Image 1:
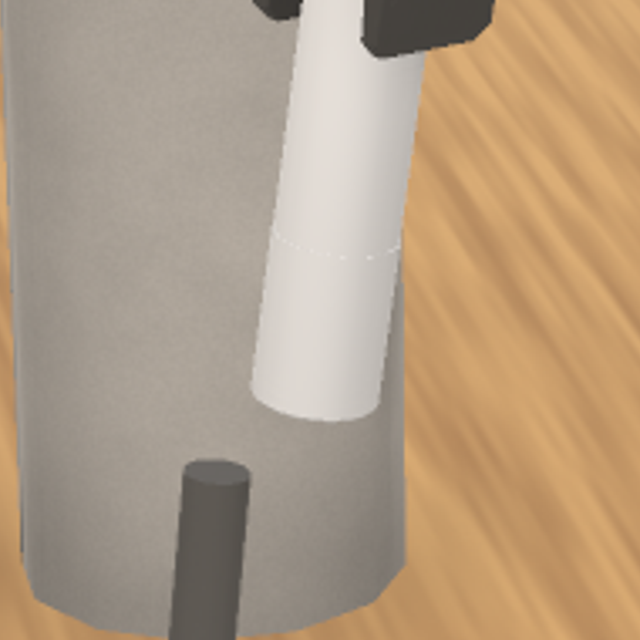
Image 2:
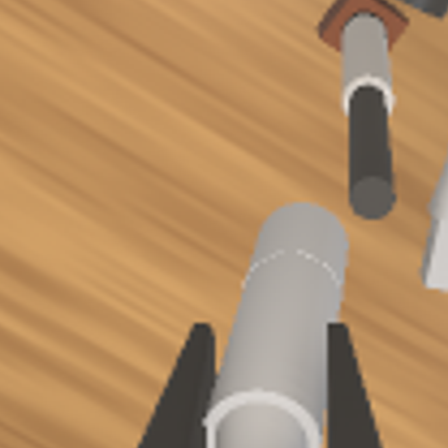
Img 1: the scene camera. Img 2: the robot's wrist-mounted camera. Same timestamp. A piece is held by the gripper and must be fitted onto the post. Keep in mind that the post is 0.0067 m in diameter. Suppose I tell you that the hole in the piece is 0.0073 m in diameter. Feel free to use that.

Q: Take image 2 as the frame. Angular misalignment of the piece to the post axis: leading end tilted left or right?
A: right
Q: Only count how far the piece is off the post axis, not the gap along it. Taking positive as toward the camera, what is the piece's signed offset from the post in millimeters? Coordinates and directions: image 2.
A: -2.9 mm
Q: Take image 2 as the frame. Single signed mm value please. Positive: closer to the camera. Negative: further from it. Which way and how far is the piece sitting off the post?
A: -2.9
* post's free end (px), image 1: (217,471)
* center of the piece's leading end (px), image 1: (314,397)
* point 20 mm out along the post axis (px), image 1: (234,282)
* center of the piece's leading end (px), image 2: (303,244)
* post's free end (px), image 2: (372,198)
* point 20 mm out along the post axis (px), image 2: (374,252)
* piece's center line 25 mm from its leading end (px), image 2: (286,323)
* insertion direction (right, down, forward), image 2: [0.02, -0.26, 0.97]
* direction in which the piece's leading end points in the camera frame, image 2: [0.07, -0.26, 0.96]
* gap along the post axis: 10.7 mm
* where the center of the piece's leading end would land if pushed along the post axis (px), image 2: (305,216)
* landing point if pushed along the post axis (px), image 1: (304,498)
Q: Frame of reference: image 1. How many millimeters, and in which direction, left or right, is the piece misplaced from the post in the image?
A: 8.8 mm, right
